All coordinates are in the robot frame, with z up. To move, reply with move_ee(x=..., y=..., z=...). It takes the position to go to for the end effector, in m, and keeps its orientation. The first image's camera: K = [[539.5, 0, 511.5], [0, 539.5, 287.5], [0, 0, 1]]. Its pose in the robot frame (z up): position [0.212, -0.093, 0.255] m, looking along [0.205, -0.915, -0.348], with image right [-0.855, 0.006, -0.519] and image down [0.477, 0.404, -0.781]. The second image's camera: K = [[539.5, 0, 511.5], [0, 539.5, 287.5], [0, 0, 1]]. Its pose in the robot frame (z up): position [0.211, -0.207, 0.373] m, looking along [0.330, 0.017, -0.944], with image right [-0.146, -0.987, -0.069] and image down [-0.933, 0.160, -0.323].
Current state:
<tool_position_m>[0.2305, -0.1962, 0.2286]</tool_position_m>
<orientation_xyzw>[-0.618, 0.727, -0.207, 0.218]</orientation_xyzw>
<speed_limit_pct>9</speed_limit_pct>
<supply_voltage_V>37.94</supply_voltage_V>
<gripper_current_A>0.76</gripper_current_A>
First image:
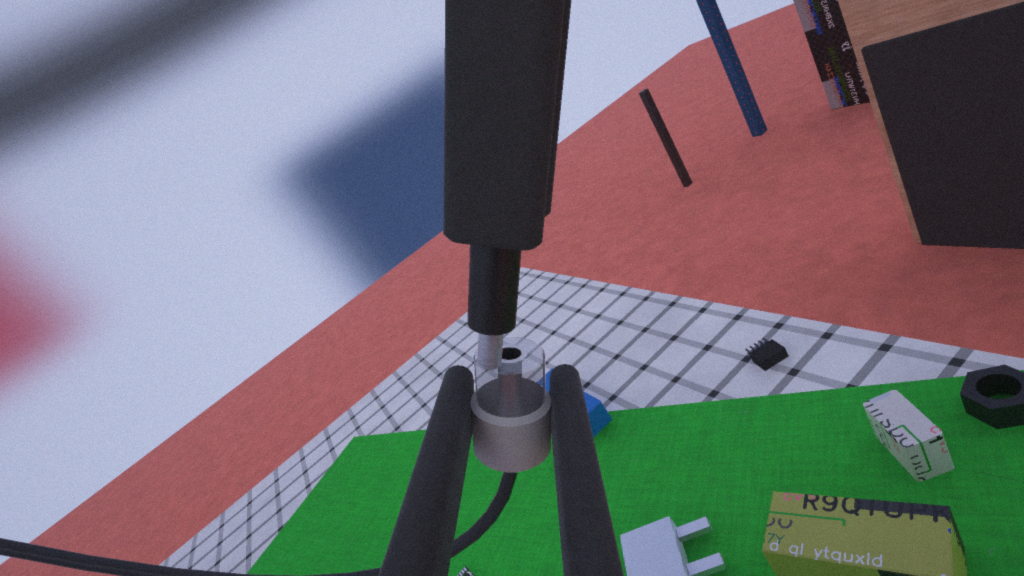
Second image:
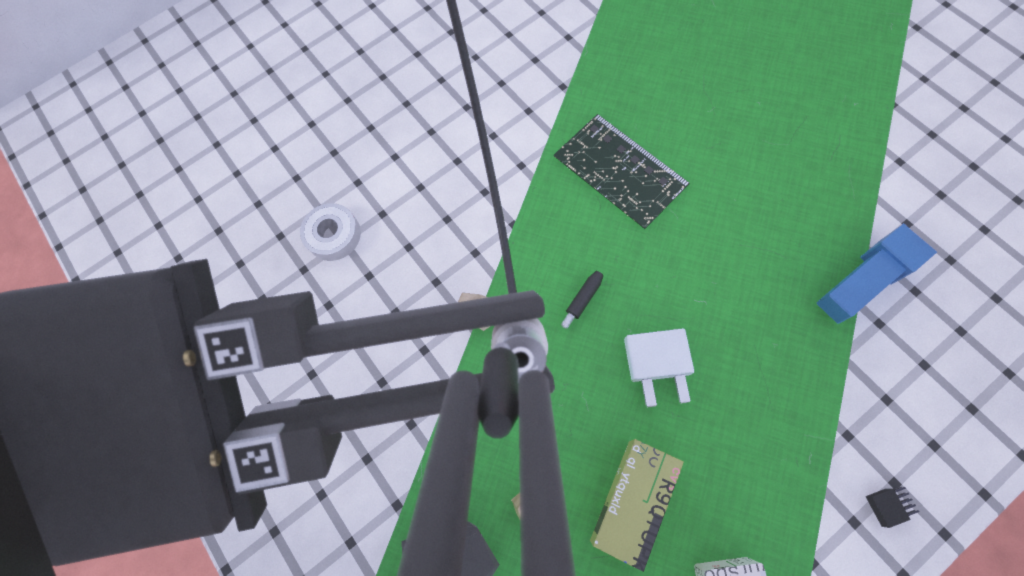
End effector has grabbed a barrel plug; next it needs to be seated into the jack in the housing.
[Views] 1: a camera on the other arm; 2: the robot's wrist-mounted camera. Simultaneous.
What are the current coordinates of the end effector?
[0.2305, -0.1962, 0.2286]
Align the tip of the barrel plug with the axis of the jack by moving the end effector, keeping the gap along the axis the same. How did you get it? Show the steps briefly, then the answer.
Now at [0.2305, -0.1962, 0.2286]
Move by [-0.0039, -0.0055, -0.0023]
x: 0.2305 - 0.0039 = 0.2266
y: -0.1962 - 0.0055 = -0.2017
z: 0.2286 - 0.0023 = 0.2263
So: move_ee(x=0.2266, y=-0.2017, z=0.2263)
